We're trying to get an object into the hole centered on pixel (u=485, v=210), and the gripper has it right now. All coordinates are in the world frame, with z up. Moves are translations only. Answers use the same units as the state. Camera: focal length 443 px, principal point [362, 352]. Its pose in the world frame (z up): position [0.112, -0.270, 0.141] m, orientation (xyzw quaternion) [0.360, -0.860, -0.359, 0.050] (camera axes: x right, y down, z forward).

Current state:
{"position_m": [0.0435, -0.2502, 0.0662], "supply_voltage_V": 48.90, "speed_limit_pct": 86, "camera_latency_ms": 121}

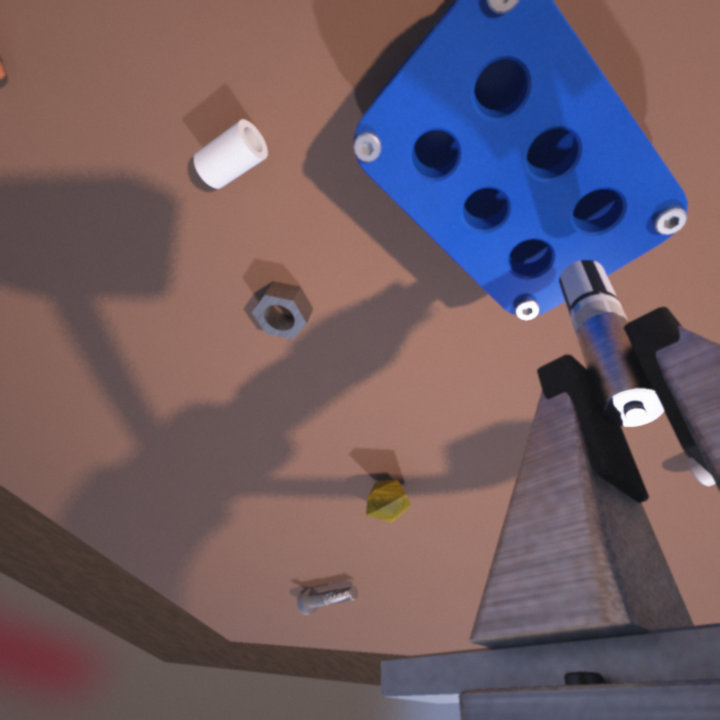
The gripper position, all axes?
[0.0435, -0.2502, 0.0662]
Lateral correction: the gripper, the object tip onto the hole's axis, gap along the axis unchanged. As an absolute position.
[0.0699, -0.2415, 0.0662]
